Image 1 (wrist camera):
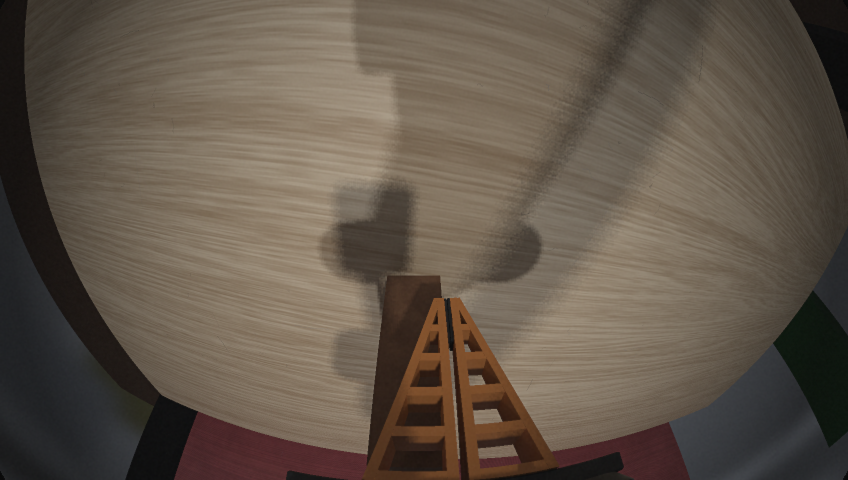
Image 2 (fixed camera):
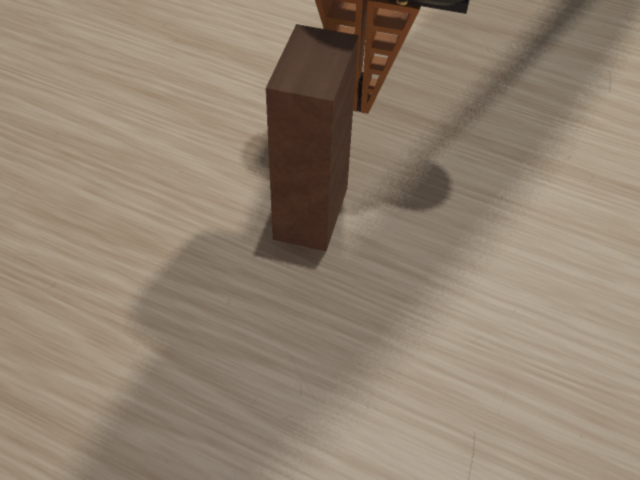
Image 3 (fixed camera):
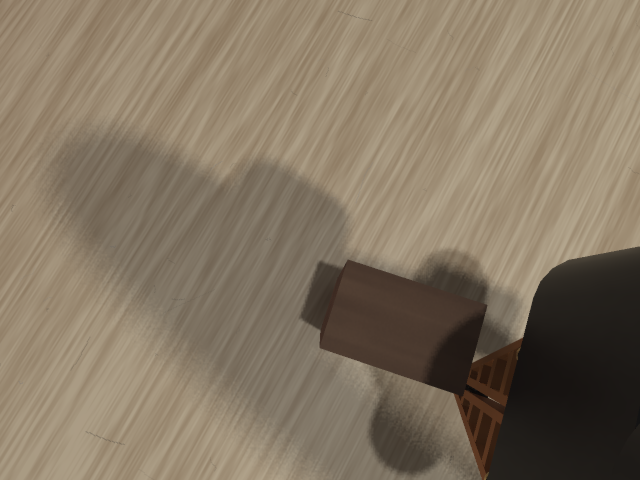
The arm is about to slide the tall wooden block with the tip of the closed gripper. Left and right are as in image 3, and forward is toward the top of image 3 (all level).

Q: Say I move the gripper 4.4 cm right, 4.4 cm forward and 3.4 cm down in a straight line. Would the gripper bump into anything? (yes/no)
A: no
